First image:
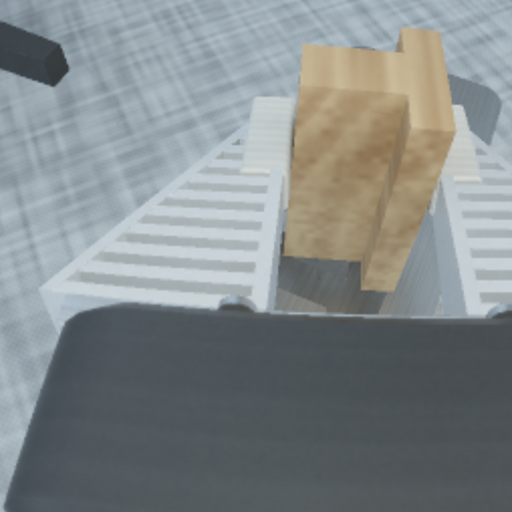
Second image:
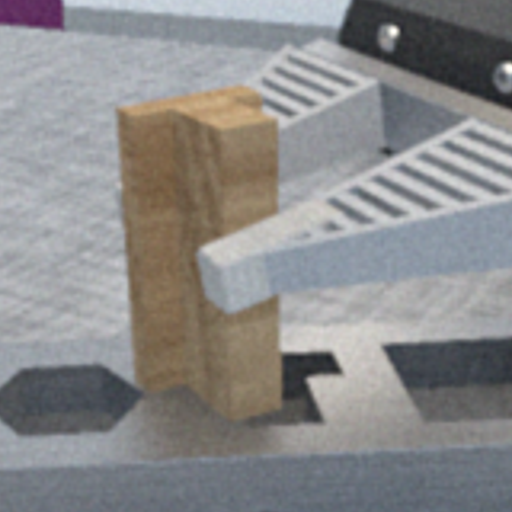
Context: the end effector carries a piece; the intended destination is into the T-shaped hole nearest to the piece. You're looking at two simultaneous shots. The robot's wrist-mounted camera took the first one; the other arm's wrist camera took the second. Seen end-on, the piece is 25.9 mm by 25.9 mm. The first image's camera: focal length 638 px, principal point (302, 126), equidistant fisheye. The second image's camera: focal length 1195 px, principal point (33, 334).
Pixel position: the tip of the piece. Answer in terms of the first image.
(338, 240)

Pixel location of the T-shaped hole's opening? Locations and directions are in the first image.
(324, 276)

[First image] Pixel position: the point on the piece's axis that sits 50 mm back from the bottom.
(371, 91)

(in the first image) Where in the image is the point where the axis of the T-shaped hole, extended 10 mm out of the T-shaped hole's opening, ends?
(327, 255)

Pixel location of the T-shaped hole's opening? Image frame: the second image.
(273, 387)

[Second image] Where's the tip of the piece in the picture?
(222, 387)

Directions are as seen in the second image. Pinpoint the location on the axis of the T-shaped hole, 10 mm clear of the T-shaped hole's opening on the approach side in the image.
(274, 341)

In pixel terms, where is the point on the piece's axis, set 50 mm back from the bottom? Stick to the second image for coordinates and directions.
(213, 137)

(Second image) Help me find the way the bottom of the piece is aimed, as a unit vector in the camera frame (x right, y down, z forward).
[0.10, 0.91, 0.41]

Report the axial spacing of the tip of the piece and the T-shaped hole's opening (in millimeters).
0.9 mm

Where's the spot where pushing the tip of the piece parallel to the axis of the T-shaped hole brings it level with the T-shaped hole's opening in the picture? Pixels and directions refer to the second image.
(222, 391)

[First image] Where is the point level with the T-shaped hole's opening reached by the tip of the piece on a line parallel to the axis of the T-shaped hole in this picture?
(338, 242)

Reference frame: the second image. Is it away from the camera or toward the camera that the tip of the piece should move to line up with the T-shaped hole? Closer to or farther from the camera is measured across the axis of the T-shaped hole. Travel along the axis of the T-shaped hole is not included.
Away

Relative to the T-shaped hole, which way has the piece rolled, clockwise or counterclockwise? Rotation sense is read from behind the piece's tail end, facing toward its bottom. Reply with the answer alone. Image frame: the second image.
Counterclockwise

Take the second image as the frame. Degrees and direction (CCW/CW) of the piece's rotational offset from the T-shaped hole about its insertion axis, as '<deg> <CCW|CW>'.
21 CCW

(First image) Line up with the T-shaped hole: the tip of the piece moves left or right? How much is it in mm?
Left, 2.0 mm

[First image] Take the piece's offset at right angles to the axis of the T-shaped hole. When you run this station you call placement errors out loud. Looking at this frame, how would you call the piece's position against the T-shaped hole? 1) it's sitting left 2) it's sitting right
2
